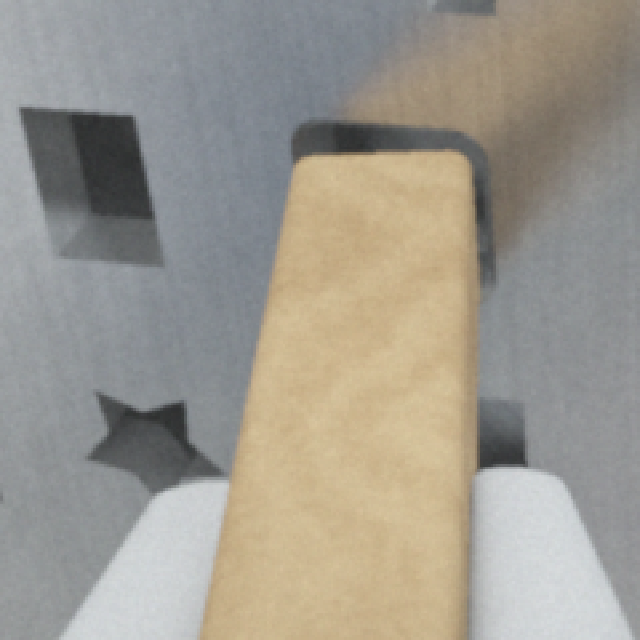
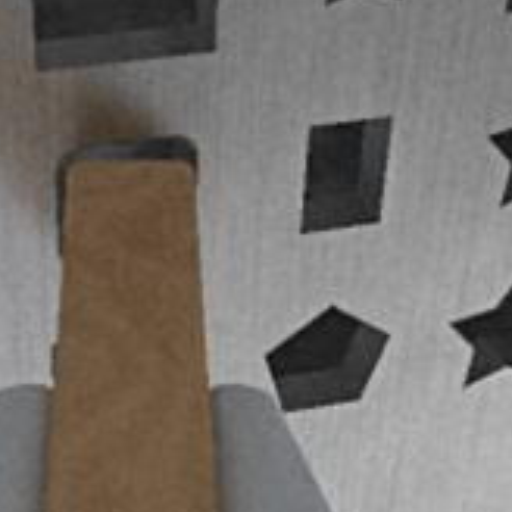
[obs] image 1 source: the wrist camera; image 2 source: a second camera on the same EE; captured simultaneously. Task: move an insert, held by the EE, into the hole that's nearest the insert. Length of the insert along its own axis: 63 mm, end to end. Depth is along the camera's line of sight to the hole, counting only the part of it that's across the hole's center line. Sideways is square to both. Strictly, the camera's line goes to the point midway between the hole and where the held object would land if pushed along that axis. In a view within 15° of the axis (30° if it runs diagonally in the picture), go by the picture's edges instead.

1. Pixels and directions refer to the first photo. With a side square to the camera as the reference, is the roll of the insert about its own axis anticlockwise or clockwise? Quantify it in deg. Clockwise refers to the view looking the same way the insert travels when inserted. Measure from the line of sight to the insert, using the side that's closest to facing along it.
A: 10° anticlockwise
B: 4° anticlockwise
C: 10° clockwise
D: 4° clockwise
A
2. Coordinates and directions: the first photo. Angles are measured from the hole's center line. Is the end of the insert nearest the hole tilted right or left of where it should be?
left
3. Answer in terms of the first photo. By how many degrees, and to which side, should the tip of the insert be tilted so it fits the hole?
12° to the right
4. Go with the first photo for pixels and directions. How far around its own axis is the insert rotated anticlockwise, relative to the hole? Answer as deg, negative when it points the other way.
0
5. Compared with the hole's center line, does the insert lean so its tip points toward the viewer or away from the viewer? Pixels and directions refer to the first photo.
Away
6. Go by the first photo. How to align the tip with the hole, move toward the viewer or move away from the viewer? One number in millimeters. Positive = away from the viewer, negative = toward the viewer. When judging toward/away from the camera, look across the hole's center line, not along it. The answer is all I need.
0
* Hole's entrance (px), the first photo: (395, 215)
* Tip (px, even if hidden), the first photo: (389, 228)
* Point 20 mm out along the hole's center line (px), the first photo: (316, 348)
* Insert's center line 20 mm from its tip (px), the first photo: (375, 362)
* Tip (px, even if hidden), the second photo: (131, 212)
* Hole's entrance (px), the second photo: (127, 205)
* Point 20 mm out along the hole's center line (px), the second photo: (174, 299)
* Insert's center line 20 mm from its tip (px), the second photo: (131, 313)
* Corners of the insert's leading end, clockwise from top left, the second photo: (73, 163), (188, 163), (186, 259), (76, 259)
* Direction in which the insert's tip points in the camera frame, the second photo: [0.00, -0.62, 0.78]
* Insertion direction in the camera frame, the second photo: [-0.25, -0.59, 0.77]
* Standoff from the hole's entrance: 2 mm
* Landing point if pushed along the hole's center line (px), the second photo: (127, 204)
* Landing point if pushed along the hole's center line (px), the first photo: (395, 217)
